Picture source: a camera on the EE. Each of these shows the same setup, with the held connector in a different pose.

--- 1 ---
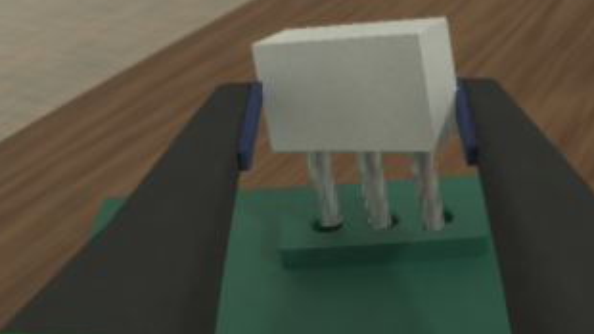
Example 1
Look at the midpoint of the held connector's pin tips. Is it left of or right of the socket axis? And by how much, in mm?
Left, 0.5 mm
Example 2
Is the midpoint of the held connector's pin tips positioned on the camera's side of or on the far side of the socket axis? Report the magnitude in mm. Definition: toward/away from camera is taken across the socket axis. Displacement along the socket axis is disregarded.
Camera's side, 7.6 mm
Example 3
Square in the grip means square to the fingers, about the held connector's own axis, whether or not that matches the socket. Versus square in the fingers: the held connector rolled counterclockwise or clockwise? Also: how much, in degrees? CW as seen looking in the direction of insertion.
Clockwise, 28.8°
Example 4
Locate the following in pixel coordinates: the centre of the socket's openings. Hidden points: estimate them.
(382, 218)
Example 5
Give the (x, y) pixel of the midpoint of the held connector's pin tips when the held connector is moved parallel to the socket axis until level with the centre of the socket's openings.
(381, 237)
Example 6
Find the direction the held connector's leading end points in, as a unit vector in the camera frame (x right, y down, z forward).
[0.16, 0.95, 0.26]

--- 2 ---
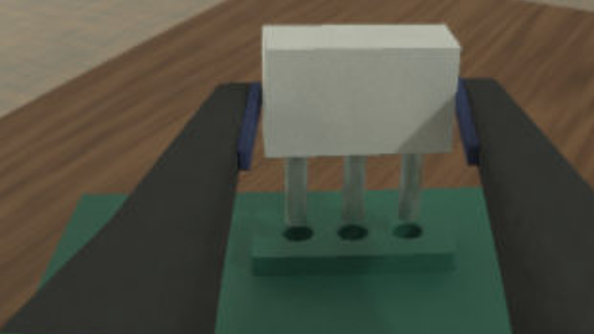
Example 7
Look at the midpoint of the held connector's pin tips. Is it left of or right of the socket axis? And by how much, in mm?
0.0 mm
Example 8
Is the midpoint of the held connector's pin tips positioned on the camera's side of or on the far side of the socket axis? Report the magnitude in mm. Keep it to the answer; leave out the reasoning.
Camera's side, 5.0 mm
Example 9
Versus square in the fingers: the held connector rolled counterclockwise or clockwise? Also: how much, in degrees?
Counterclockwise, 7.3°
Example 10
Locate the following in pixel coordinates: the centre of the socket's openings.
(352, 230)
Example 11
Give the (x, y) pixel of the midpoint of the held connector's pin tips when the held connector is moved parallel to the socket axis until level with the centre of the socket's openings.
(353, 242)
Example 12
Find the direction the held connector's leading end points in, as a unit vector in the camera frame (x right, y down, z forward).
[-0.05, 0.91, 0.42]

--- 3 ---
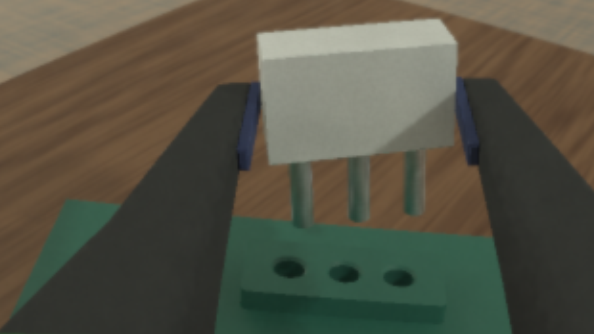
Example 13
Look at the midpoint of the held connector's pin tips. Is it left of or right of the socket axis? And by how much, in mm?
Right, 1.7 mm
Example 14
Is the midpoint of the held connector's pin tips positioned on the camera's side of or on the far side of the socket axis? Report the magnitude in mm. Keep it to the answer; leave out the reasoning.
Far side, 2.3 mm
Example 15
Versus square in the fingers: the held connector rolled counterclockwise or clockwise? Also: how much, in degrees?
Counterclockwise, 9.4°
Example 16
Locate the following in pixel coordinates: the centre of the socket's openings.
(344, 271)
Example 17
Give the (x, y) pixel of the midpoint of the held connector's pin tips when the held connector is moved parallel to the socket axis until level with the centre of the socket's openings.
(352, 266)
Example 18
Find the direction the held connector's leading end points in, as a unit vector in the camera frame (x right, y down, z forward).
[0.01, 0.89, 0.46]

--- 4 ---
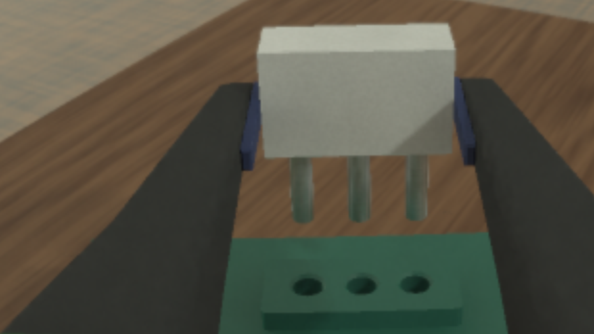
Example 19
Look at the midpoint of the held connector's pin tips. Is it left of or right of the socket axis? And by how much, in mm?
0.0 mm
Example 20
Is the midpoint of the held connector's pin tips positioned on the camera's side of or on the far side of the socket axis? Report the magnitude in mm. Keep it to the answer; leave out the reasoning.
0.0 mm
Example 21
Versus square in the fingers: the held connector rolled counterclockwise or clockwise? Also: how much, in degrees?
0.0°
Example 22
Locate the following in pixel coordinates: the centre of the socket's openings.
(361, 283)
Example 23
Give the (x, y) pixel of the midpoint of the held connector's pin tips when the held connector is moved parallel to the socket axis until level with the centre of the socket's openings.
(361, 283)
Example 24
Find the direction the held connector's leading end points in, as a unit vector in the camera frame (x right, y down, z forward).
[0.01, 0.89, 0.46]

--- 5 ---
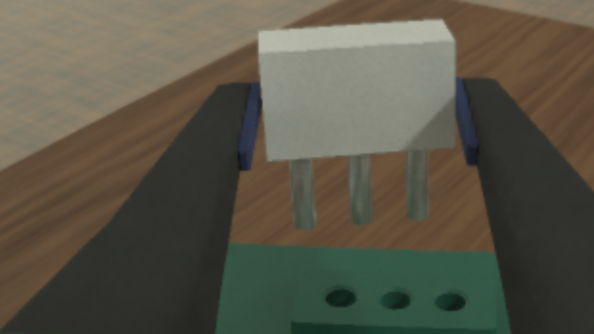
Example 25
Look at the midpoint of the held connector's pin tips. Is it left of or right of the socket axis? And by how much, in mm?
Left, 6.9 mm
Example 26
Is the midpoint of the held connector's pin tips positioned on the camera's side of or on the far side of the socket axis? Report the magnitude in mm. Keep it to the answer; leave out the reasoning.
Far side, 3.2 mm
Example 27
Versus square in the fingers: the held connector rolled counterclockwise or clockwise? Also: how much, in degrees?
Counterclockwise, 5.1°
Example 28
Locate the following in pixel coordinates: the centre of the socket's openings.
(395, 298)
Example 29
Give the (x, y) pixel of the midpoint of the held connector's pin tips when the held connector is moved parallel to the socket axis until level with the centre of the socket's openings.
(363, 289)
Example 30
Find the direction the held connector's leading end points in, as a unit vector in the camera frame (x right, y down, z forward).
[0.03, 0.92, 0.40]

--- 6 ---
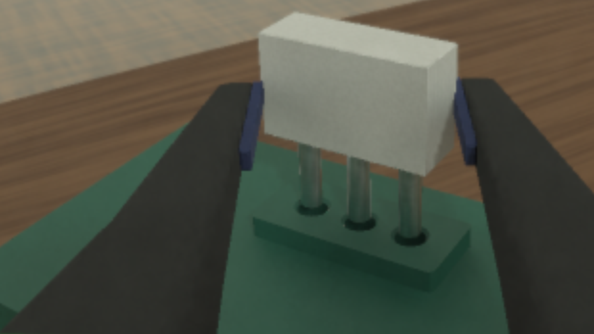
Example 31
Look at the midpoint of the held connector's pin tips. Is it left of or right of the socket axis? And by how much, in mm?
Left, 0.1 mm
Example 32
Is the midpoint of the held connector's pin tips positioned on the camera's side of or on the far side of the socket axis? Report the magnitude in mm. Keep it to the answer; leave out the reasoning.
Far side, 0.3 mm
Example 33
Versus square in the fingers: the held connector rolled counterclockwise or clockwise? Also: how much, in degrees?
Clockwise, 30.6°
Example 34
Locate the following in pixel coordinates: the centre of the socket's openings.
(360, 220)
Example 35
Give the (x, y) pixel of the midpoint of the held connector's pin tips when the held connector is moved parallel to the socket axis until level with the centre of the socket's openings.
(359, 219)
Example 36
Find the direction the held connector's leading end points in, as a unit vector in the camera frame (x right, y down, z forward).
[0.01, 0.89, 0.45]
